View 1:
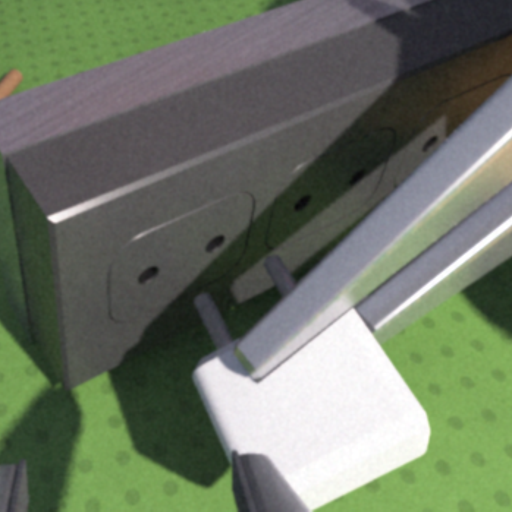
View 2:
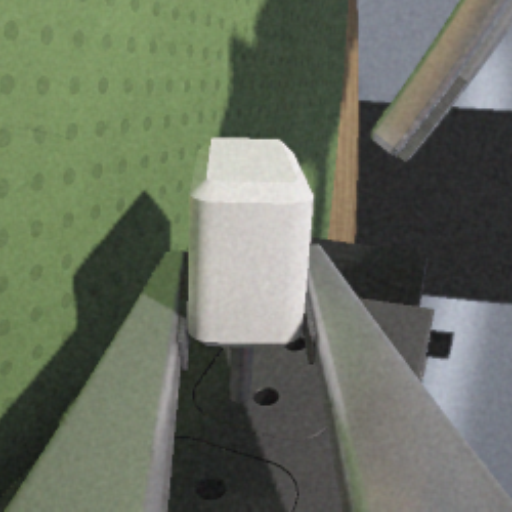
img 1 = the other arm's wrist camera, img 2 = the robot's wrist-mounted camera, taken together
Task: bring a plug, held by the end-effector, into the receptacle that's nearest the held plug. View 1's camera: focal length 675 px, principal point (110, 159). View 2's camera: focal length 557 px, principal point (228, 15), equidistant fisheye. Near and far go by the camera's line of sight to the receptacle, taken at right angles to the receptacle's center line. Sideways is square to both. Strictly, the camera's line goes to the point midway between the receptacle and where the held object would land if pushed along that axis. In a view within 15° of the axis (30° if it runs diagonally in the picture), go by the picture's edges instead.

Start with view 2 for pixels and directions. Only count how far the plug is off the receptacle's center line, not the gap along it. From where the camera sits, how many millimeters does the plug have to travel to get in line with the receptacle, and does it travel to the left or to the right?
9 mm, to the right
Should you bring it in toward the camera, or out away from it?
Out away from it
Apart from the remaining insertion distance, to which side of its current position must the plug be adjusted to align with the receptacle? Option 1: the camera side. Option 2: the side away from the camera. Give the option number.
2
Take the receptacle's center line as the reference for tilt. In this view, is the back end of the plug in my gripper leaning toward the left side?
No
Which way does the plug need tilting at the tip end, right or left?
Right
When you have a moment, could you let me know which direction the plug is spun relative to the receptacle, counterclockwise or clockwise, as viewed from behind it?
Counterclockwise
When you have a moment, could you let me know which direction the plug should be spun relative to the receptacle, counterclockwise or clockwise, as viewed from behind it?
Clockwise
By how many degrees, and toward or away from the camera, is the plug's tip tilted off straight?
11 degrees, toward the camera.
